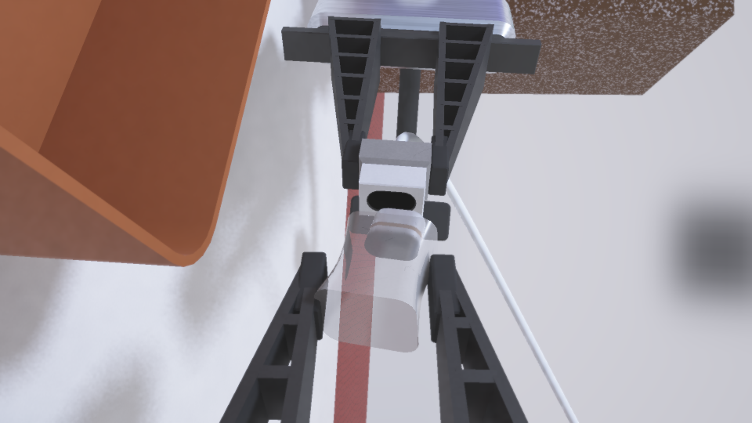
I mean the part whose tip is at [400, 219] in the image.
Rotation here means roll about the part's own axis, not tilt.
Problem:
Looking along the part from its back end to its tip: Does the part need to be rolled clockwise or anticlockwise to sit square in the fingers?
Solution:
clockwise
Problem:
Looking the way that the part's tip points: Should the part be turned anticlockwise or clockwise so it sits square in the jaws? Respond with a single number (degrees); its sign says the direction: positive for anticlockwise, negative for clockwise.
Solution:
-6
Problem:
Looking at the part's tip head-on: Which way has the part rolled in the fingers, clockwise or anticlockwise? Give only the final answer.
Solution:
clockwise
